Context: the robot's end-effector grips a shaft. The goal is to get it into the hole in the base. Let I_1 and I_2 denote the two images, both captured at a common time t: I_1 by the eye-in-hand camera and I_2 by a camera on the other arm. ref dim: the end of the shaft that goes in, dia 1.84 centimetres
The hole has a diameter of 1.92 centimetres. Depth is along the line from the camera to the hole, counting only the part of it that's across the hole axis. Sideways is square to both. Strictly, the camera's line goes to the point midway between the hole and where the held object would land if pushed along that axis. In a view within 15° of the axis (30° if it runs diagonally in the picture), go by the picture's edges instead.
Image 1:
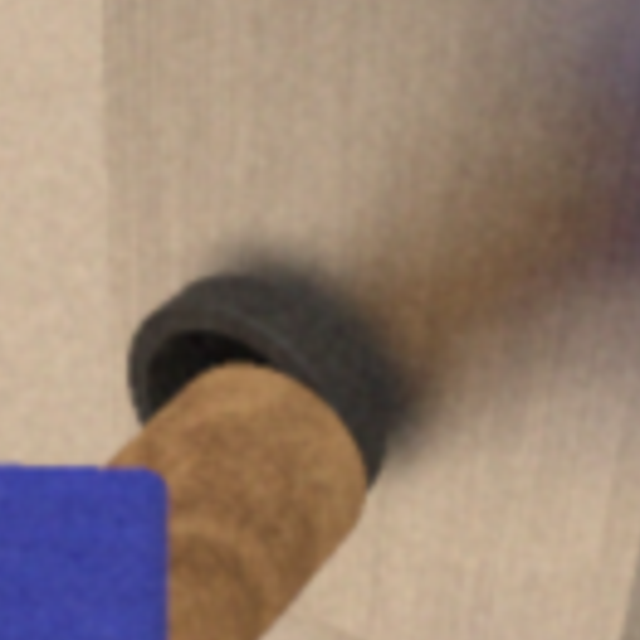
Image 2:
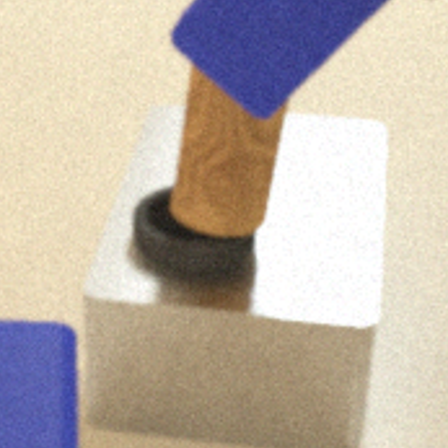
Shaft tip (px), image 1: [268, 461]
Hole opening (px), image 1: [234, 426]
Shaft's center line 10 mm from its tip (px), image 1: [207, 525]
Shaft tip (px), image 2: [218, 212]
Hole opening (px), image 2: [195, 213]
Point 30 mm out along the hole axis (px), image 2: [200, 69]
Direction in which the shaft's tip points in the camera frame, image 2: [-0.12, 0.86, 0.50]
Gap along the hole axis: 1.3 mm
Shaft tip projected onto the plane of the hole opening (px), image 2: [218, 218]
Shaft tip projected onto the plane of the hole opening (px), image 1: [277, 453]
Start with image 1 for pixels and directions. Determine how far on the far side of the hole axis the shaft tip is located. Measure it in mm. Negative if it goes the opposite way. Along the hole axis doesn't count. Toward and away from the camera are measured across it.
-1.8
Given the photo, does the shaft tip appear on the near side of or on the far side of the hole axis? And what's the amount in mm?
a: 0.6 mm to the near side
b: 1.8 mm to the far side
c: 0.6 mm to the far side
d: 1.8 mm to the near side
d
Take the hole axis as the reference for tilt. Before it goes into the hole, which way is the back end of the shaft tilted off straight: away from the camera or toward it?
The back end is tilted 7° toward the camera.
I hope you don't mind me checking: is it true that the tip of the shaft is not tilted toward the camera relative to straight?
Yes
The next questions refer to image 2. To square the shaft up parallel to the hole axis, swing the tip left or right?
Right
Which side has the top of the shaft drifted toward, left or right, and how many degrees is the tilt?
Right, 6°
